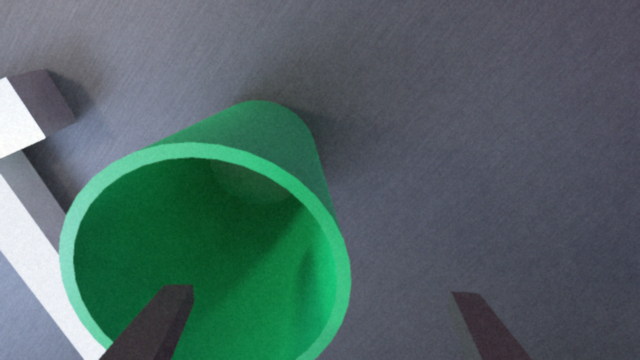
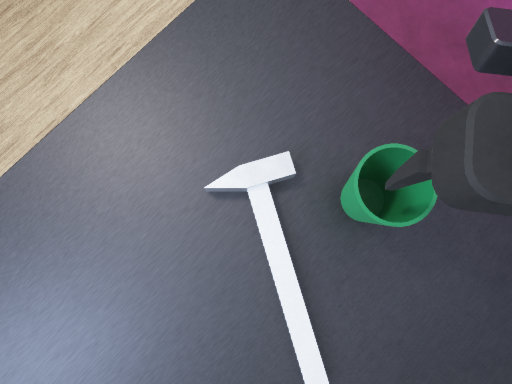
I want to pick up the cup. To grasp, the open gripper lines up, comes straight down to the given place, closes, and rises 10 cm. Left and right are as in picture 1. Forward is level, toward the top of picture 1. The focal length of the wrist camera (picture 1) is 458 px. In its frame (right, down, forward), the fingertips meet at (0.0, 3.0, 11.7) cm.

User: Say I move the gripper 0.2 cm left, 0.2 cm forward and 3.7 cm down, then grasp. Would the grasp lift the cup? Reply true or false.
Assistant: true

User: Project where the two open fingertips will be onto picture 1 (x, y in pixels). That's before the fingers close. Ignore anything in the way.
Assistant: (218, 219) and (416, 224)
